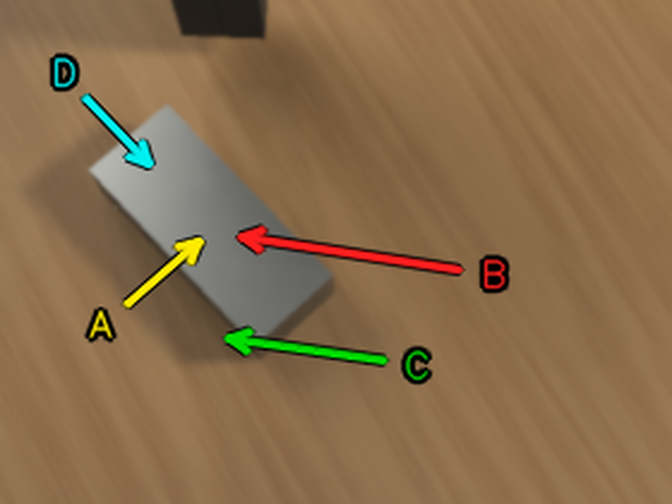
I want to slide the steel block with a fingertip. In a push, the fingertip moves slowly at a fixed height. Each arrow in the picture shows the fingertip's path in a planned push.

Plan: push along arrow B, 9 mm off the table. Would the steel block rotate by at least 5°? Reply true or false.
true
